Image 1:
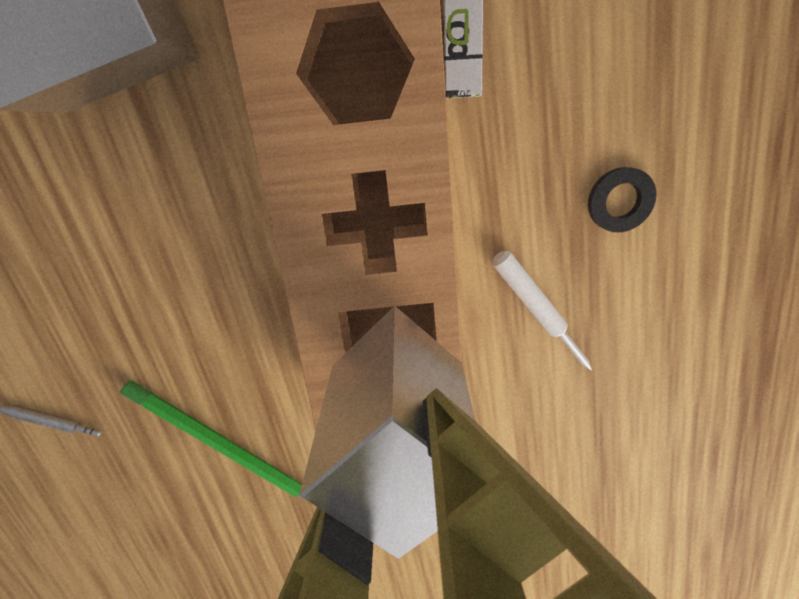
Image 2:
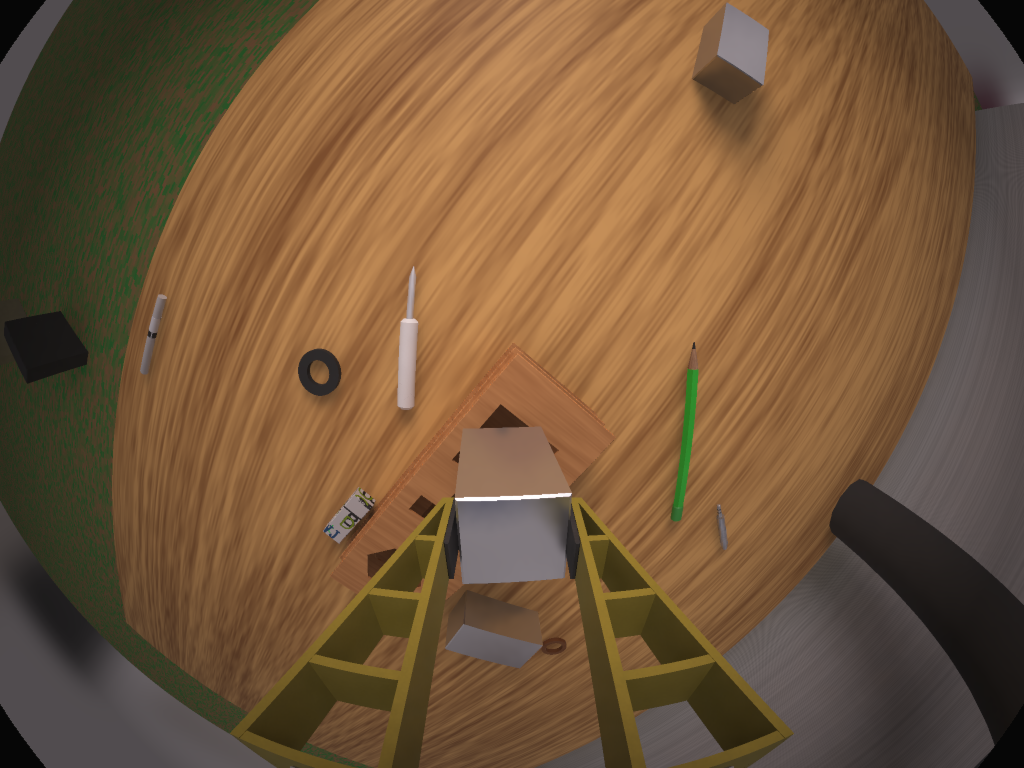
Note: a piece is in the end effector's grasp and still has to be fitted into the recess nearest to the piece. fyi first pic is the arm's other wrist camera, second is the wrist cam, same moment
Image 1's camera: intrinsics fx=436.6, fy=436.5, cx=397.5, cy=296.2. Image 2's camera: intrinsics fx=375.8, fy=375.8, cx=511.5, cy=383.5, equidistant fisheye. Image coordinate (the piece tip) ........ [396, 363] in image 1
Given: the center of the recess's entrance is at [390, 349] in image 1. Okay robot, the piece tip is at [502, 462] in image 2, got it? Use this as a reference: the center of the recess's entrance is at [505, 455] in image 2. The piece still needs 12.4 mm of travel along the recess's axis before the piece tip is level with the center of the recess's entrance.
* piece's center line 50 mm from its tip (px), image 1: [396, 445]
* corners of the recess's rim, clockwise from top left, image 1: [337, 312], [433, 302], [440, 384], [351, 393]
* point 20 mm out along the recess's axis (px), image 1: [390, 372]
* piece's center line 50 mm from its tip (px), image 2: [509, 514]

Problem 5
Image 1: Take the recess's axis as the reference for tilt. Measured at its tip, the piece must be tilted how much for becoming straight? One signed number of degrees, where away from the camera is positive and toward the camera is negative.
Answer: +2°

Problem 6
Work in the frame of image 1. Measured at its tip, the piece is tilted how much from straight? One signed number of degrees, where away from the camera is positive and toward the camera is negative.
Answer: -2°
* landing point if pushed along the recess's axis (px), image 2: [501, 452]
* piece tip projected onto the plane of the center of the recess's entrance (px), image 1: [396, 349]
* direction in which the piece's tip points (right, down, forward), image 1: [0.00, -0.40, 0.92]
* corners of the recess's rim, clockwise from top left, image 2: [500, 404], [559, 450], [509, 501], [451, 460]
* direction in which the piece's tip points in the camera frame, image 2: [-0.08, -0.22, 0.97]

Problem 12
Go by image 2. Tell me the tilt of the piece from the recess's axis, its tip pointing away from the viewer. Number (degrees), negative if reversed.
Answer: 1

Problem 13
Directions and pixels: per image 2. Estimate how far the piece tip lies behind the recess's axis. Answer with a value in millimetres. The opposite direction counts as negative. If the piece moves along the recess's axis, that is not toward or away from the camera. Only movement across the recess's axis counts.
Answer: -1.9

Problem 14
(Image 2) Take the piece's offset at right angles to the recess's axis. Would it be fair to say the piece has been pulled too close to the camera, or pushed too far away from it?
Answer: pulled
